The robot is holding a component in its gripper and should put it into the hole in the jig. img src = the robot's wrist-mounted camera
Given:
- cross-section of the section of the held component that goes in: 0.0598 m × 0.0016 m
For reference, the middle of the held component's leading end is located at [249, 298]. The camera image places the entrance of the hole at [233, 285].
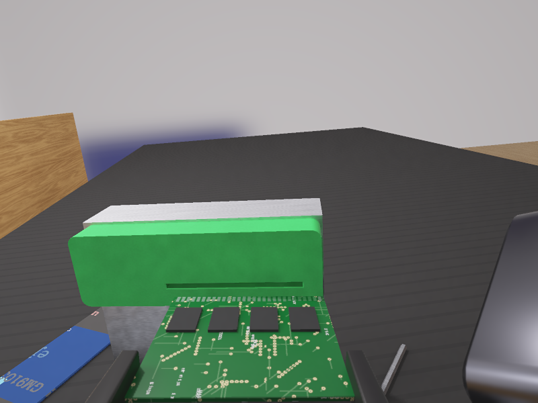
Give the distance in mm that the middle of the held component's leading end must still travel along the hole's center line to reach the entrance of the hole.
11.0 mm

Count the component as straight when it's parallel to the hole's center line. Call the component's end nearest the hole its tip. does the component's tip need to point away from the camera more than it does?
no

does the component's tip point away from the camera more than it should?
yes

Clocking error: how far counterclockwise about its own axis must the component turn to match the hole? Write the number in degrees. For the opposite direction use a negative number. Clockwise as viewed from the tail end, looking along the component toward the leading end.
4

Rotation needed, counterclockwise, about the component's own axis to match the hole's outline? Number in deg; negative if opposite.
4

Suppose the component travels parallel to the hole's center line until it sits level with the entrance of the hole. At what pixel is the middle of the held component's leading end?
[252, 283]

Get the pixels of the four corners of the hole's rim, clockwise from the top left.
[166, 284], [301, 282], [302, 287], [167, 288]

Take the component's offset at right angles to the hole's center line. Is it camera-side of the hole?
Yes.

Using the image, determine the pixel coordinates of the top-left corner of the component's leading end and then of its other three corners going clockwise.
[177, 296], [320, 295], [320, 299], [177, 300]

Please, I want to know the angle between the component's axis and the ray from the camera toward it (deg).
29 degrees

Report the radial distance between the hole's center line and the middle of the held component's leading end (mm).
8.7 mm
